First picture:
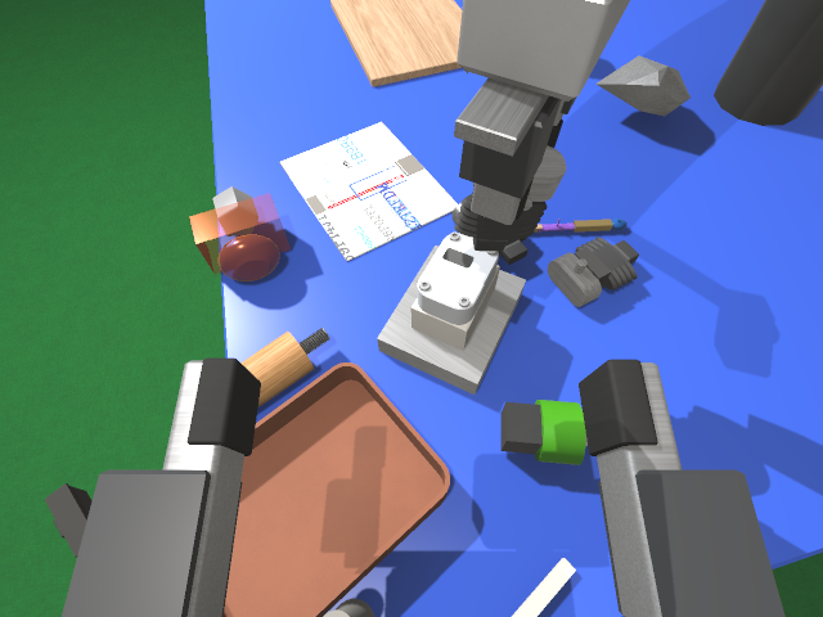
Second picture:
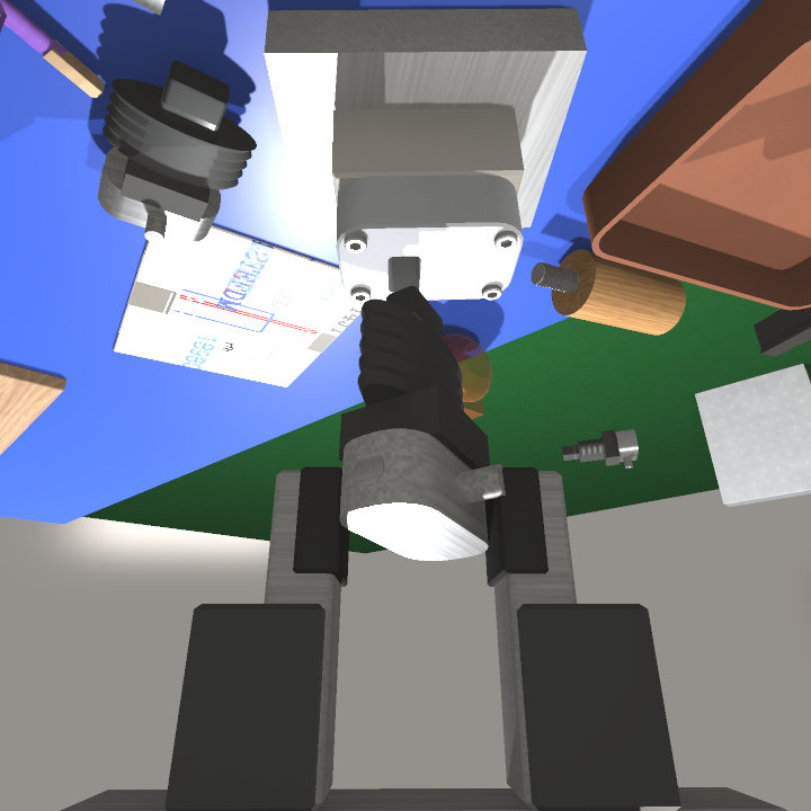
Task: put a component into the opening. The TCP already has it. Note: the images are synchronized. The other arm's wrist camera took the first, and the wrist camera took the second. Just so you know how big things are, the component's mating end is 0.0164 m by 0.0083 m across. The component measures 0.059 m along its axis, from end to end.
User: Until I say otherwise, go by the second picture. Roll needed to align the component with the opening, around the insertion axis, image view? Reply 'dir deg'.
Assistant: cw 31
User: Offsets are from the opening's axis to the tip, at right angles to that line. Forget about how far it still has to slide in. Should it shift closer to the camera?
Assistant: No
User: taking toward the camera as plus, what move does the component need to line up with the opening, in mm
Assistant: -16.3 mm
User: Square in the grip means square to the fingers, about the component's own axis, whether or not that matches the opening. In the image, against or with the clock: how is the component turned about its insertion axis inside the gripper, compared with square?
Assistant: against the clock
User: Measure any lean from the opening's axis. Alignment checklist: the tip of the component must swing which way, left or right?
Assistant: left
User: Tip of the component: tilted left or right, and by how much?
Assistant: Right by 2°
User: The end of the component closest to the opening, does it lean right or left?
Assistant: It leans right.
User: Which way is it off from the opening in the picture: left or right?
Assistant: Right
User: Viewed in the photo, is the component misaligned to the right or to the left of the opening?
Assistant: Right
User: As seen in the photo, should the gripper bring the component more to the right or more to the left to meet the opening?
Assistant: It should bring it more to the left.
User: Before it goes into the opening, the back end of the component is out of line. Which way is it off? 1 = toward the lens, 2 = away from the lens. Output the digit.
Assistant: 1
